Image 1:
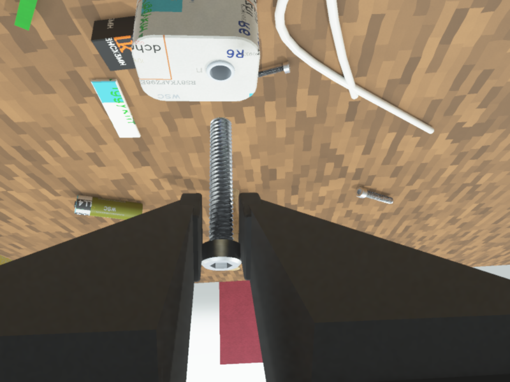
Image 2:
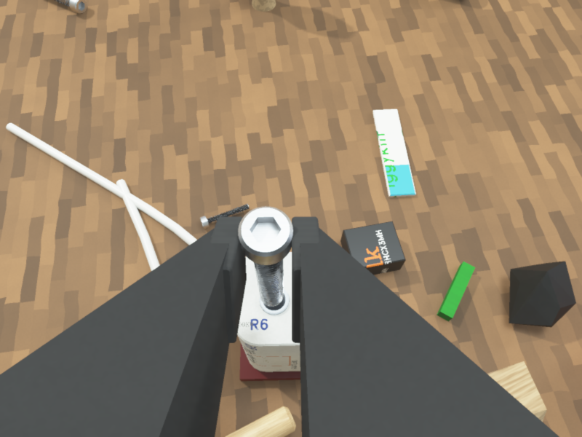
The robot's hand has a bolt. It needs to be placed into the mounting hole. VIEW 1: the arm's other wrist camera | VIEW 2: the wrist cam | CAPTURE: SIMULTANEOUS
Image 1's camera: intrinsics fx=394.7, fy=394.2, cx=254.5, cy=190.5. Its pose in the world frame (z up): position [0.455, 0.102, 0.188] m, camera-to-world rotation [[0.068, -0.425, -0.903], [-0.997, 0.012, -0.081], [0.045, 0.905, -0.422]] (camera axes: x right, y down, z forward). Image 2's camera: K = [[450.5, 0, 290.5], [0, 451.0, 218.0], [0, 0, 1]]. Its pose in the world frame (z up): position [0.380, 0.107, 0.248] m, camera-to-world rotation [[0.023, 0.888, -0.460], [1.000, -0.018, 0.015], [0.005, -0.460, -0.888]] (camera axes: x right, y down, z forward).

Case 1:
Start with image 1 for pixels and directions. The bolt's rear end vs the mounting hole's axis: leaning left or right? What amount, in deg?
0 deg
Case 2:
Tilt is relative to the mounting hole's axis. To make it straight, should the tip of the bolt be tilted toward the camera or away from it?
The tip should be tilted 2° toward the camera.
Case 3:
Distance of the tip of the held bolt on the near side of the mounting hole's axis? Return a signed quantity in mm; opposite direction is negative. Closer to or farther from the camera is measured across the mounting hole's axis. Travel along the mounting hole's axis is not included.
+8
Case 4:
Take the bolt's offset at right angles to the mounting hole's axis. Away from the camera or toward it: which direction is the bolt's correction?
Away from the camera.
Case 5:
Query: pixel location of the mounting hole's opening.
[220, 73]
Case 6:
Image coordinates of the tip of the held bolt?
[220, 123]
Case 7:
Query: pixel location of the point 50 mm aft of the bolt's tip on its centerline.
[221, 252]
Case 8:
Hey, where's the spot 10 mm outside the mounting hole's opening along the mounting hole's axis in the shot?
[220, 91]
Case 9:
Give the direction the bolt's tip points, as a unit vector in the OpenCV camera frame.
[-0.04, -0.89, 0.46]
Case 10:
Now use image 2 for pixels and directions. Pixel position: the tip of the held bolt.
[271, 295]
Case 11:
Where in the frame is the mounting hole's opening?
[274, 299]
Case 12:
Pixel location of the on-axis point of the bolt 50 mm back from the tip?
[266, 236]
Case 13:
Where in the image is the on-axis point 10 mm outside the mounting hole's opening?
[273, 291]
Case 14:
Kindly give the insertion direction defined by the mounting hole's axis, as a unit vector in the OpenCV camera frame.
[0.00, 0.46, 0.89]
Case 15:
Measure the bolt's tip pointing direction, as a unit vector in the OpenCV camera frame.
[-0.01, 0.43, 0.90]
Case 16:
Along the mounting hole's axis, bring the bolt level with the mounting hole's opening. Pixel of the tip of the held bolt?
[274, 319]
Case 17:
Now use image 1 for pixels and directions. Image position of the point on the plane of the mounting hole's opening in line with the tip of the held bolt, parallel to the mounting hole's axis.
[220, 58]
